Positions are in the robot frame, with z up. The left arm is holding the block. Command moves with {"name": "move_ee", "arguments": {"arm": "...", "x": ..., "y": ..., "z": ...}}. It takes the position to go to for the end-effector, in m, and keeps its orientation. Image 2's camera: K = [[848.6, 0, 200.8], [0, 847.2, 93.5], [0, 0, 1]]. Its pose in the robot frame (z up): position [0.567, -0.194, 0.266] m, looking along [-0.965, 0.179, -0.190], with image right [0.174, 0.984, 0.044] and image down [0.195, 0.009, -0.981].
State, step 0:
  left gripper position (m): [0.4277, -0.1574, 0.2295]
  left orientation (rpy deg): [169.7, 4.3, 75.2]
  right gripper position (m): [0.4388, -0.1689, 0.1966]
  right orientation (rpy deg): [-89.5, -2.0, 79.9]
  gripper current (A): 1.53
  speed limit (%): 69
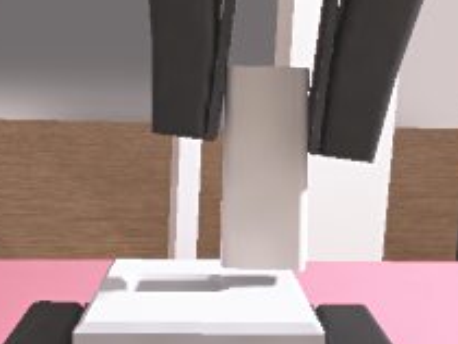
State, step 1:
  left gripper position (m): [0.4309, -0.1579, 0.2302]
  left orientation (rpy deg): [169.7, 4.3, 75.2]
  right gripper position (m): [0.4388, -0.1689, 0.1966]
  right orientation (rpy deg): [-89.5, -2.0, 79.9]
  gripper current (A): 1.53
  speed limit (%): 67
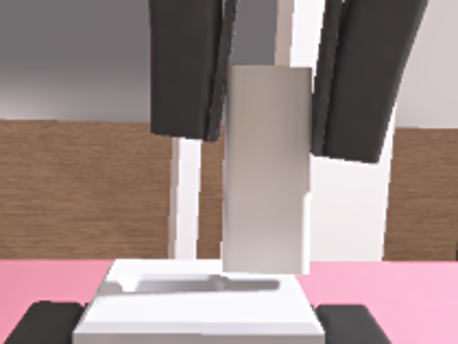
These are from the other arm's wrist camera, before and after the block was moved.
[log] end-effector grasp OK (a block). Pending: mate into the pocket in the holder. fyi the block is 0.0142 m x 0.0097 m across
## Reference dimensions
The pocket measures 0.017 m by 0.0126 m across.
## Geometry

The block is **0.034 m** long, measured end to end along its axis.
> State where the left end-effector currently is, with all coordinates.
[0.4309, -0.1579, 0.2302]

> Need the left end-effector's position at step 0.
[0.4277, -0.1574, 0.2295]

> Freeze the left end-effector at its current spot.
{"name": "move_ee", "arguments": {"arm": "left", "x": 0.4309, "y": -0.1579, "z": 0.2302}}
